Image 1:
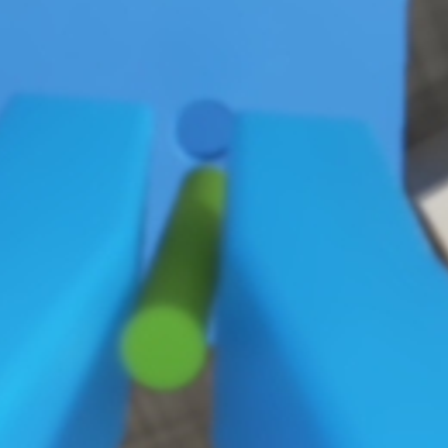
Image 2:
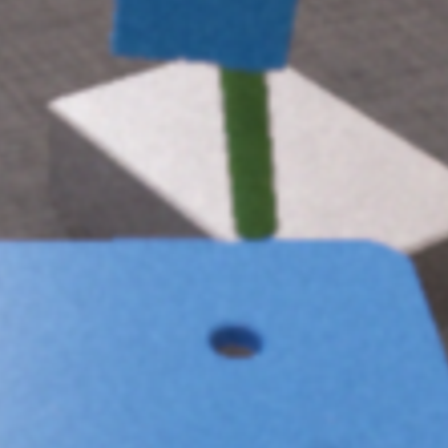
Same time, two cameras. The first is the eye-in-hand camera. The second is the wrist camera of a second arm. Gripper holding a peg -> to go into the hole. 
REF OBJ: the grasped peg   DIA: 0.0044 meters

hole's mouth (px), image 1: x=205, y=133
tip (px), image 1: x=205, y=191
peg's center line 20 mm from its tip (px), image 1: x=191, y=241
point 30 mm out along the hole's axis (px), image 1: x=192, y=251
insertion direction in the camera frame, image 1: [0.03, -0.41, 0.91]
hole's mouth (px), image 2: x=236, y=339
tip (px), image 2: x=256, y=228
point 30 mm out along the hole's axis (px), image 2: x=257, y=67
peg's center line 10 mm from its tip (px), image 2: x=248, y=137
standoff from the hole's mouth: 13 mm
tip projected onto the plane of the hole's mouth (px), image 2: x=247, y=337
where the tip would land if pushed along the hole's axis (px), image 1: x=209, y=145
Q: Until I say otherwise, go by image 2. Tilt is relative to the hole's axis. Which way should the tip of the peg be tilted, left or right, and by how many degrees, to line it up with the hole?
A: Left, 8 degrees
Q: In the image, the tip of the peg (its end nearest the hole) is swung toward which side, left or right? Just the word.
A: right
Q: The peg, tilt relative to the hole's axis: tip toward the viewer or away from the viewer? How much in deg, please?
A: 2° away
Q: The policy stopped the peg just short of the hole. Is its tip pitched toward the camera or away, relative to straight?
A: Its tip is pitched away from the camera.
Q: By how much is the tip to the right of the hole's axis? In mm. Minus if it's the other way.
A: 1
